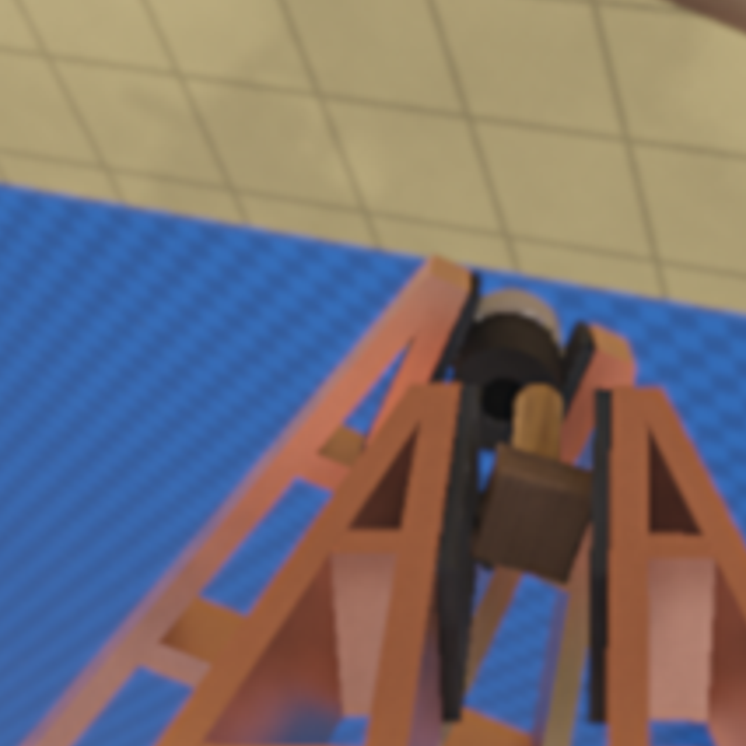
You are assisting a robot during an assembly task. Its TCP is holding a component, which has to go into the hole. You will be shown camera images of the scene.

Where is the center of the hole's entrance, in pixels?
(503, 401)
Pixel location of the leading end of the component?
(539, 404)
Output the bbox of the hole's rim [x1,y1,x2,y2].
[480, 379, 526, 423]
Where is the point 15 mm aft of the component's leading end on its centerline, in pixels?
(535, 466)
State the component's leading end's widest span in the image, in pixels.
37 px
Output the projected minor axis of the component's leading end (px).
34 px
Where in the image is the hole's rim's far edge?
(501, 423)
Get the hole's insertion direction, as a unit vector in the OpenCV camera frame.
[-0.03, -0.28, 0.96]
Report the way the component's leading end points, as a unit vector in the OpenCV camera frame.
[-0.02, -0.35, 0.94]
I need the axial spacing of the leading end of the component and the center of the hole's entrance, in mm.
5.9 mm
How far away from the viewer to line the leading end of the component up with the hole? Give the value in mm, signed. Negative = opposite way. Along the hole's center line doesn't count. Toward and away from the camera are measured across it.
2.1
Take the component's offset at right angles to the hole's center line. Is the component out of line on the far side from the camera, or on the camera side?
On the camera side, 2.1 mm.
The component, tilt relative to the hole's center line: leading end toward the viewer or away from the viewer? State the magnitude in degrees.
toward, 4°
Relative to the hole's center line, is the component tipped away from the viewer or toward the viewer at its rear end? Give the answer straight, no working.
away
